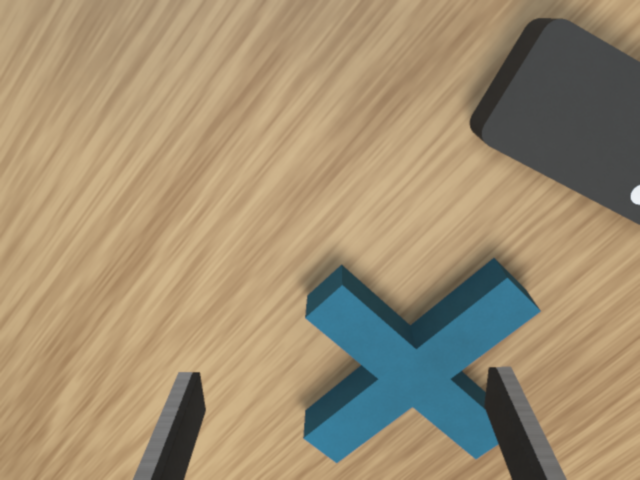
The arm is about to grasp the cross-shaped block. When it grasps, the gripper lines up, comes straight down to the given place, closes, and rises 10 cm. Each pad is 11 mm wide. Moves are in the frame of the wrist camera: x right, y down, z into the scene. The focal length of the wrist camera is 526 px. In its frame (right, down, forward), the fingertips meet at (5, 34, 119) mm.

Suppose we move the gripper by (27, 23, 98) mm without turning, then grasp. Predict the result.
It's held firmly, and lifts cleanly.

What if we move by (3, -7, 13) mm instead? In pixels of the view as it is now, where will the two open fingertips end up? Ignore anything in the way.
(227, 346) and (482, 342)
